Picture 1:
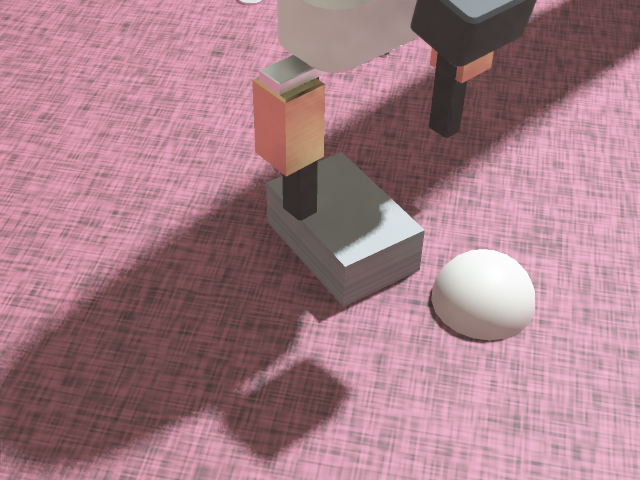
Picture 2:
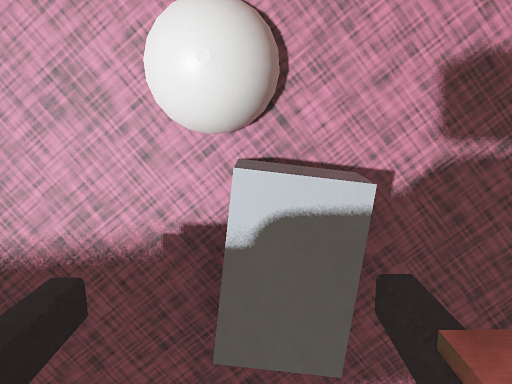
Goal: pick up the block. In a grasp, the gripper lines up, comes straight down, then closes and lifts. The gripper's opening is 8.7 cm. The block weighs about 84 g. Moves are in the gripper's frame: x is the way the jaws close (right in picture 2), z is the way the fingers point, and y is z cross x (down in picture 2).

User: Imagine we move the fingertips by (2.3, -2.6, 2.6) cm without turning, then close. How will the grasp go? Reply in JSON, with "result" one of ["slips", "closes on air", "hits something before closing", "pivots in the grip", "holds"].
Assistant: {"result": "holds"}

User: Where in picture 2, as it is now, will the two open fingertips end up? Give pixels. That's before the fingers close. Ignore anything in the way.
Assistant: (176, 196) and (421, 192)

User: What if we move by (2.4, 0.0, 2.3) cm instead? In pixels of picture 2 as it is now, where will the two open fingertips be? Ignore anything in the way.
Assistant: (180, 267) and (422, 265)

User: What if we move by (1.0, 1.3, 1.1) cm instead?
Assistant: (135, 317) and (394, 314)

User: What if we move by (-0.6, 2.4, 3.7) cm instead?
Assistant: (120, 309) and (330, 307)

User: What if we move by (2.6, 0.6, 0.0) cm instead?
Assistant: (172, 315) and (460, 312)

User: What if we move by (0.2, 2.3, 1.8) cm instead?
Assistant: (121, 331) and (362, 329)

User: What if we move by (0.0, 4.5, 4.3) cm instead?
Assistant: (142, 345) and (340, 343)
